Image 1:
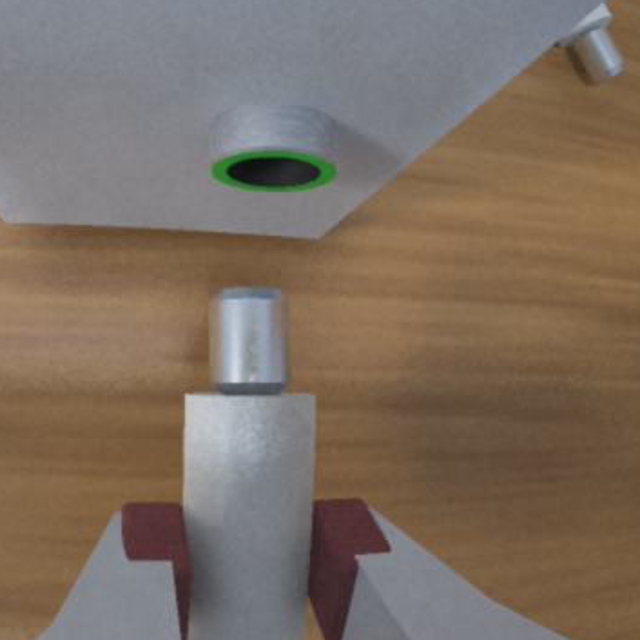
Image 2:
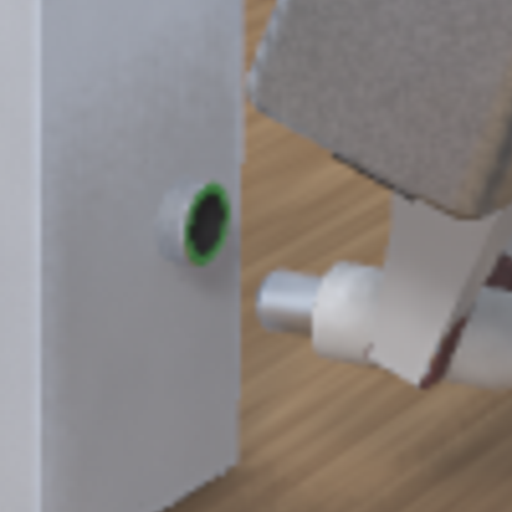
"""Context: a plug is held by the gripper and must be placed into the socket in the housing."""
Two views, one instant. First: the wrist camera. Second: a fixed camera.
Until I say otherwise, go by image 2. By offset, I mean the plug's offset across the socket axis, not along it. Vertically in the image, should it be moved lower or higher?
Higher
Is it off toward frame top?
No
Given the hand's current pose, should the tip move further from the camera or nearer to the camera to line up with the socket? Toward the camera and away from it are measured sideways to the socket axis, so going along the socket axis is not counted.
nearer
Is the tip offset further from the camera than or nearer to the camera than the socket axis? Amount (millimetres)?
further, 3.9 mm
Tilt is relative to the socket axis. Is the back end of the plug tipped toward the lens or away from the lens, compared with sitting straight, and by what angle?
Away from the lens, 3°
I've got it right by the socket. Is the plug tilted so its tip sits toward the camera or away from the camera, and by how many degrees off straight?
Tip toward the camera, 3°
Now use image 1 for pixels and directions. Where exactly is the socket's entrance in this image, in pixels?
[273, 172]
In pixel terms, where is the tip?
[250, 290]
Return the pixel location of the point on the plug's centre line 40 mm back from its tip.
[244, 580]
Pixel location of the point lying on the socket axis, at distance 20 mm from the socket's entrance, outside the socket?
[271, 336]
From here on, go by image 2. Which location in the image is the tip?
[266, 297]
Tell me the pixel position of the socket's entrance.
[207, 223]
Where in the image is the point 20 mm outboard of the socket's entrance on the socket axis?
[302, 239]
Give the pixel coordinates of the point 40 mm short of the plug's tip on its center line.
[464, 334]
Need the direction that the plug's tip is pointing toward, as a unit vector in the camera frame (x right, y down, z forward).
[-0.95, -0.12, 0.28]
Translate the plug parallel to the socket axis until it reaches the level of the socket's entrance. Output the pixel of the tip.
[205, 287]
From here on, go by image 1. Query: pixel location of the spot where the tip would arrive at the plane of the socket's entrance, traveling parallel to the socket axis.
[252, 200]
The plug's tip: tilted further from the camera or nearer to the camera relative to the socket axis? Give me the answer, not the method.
nearer
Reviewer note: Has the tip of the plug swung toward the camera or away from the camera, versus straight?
The tip has swung 2° toward the camera.
